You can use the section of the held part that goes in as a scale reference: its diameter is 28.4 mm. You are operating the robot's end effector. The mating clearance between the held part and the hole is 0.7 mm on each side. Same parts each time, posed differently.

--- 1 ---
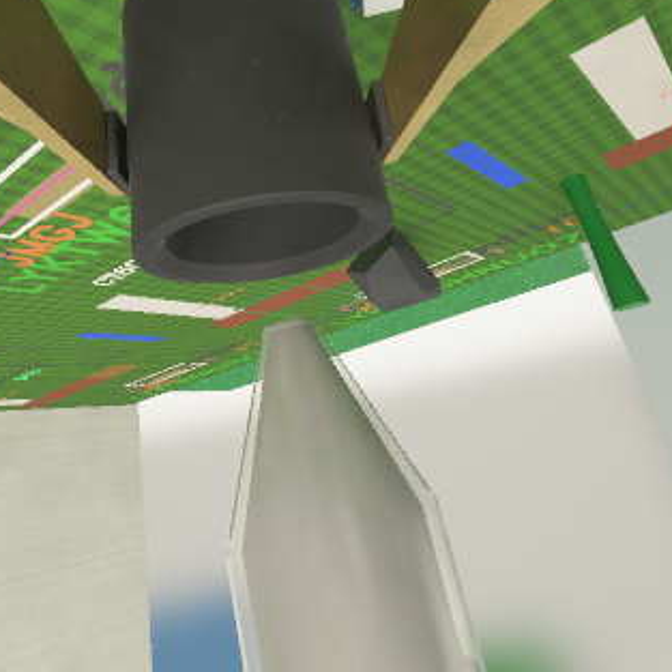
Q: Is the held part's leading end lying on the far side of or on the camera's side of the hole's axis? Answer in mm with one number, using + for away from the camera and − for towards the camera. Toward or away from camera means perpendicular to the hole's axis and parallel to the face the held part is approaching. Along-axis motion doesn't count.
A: 2.4
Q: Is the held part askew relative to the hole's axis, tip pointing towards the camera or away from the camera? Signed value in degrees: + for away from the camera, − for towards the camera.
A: -6
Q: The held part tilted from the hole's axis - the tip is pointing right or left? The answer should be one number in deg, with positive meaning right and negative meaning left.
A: -4
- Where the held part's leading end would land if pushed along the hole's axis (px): [276, 249]

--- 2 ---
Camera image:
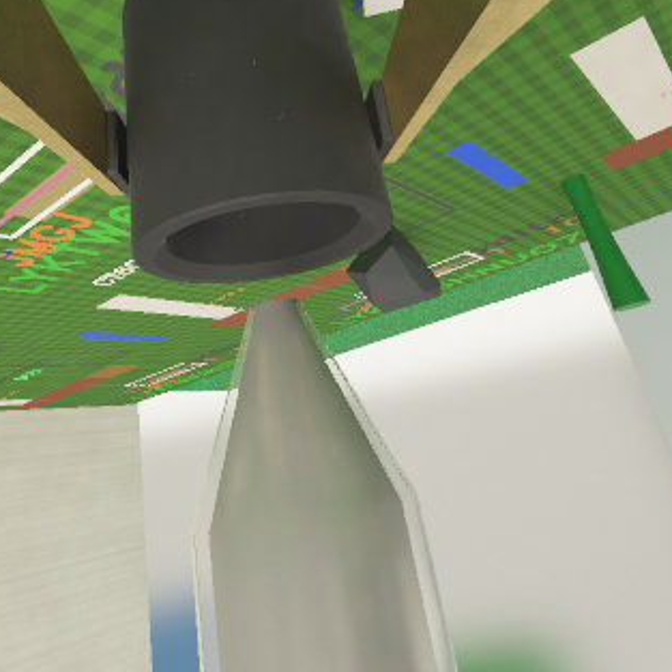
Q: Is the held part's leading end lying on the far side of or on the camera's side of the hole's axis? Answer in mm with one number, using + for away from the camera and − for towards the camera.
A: 0.0
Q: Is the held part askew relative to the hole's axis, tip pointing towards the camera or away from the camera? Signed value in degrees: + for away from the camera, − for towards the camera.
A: 0
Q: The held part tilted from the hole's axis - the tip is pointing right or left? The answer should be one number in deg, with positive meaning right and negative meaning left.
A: 0
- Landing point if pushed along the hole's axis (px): [266, 246]

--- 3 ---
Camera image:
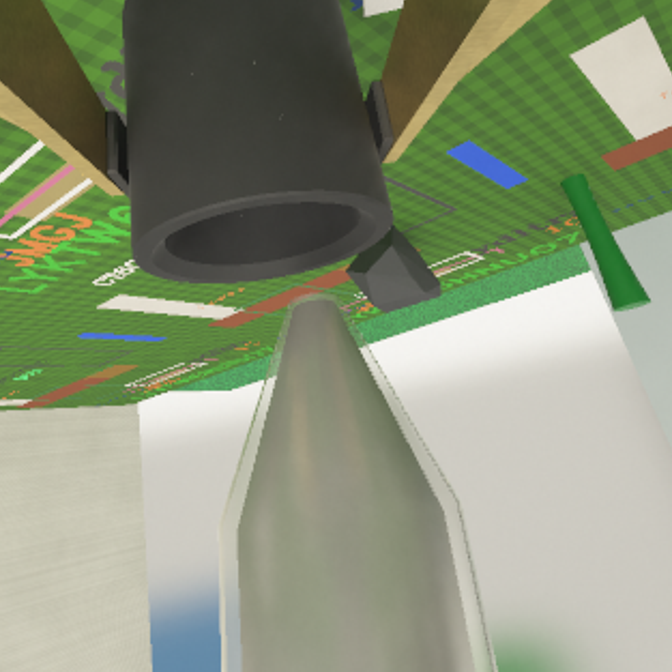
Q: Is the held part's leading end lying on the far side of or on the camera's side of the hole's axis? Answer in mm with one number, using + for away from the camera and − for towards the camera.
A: -1.9
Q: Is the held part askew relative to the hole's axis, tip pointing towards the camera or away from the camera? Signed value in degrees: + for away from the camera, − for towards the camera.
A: 6
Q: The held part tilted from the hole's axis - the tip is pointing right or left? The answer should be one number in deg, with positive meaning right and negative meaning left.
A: 4
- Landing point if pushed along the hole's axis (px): [302, 236]

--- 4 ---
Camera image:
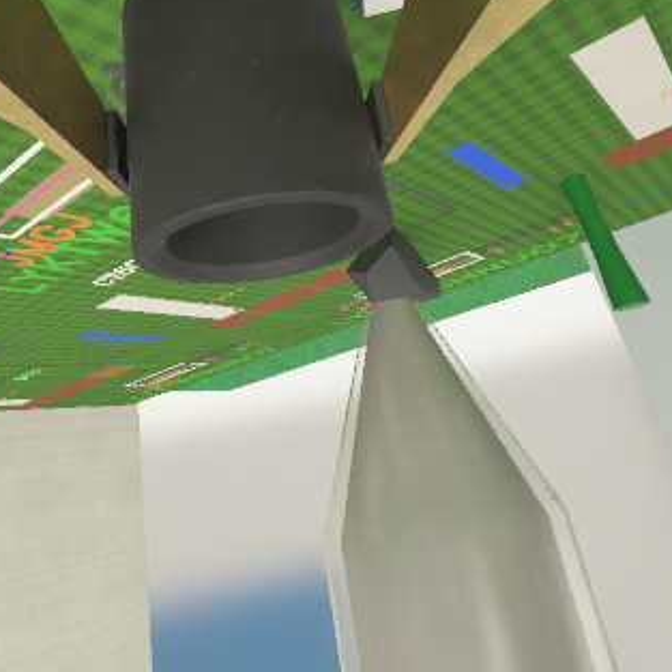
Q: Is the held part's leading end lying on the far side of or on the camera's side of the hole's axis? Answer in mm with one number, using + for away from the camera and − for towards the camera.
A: -1.7
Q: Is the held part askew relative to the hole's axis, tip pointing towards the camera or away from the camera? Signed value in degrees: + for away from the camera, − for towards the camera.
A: 1
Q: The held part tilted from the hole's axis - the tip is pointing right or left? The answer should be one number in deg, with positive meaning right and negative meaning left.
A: 0
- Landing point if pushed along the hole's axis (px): [371, 223]

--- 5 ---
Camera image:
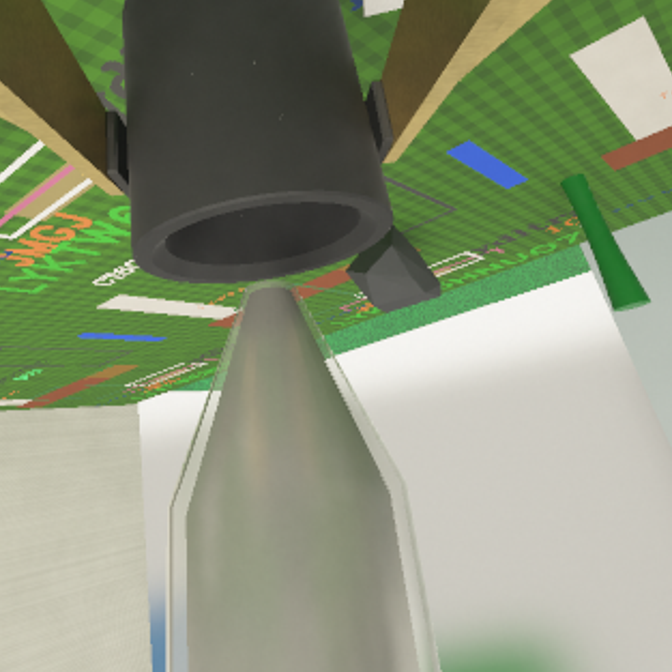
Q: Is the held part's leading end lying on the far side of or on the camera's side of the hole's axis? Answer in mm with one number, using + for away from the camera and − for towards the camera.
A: -2.3
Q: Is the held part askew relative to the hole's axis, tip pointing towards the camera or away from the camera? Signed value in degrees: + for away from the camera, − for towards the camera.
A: 5
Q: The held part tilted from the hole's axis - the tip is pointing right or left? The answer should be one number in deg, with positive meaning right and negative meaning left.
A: 3
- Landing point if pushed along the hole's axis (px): [263, 242]
